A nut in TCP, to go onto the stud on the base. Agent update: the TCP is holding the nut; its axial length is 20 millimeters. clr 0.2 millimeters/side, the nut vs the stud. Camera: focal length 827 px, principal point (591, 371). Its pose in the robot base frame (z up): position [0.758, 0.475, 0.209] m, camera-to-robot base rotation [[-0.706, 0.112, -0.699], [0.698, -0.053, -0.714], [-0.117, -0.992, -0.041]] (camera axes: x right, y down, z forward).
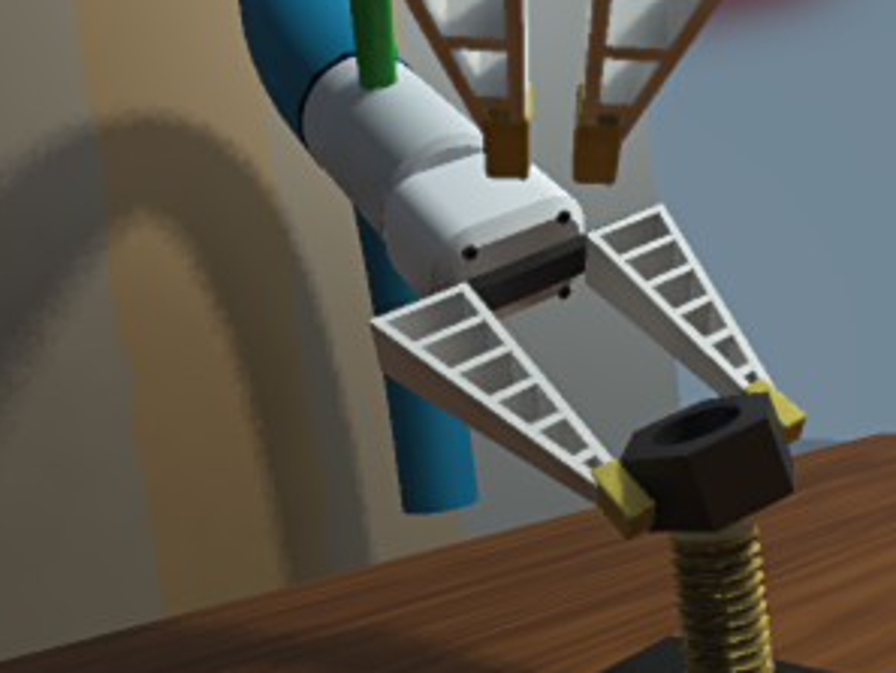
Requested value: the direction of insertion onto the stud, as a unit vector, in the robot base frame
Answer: [0.00, 0.00, -1.00]
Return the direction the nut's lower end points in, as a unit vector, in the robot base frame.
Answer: [-0.27, 0.08, -0.96]
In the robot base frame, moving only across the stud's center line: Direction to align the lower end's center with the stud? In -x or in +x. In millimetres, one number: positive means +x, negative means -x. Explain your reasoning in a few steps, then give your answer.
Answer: Move right ≈ -3.4 mm, along [-0.62, 0.79, 0.00]
Move away from the camera ≈ -2.1 mm, along [-0.79, -0.62, 0.00]
x: -3.4 × -0.62 + -2.1 × -0.79 = 3.8 mm
Final answer: 3.8
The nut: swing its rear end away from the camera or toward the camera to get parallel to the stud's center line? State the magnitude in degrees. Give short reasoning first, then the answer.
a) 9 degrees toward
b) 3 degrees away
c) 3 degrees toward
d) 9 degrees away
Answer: If it were straight, the nut would be seen about 78° from end-on
It's seen about 69° from end-on
Its rear end leans 78 - 69 = 9° toward the camera, so its lower end points away from the camera
Final answer: d
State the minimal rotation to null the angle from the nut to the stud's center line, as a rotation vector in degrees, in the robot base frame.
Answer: [-5, -16, 0]
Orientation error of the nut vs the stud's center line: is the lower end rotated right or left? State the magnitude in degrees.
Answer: Right, 13 degrees
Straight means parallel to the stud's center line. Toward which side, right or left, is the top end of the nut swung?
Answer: left
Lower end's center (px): (722, 495)
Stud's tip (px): (712, 530)
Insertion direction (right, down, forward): [0.12, 0.99, 0.04]
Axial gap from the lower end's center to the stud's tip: 8.4 mm
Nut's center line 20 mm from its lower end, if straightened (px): (713, 419)
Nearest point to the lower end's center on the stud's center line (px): (709, 498)
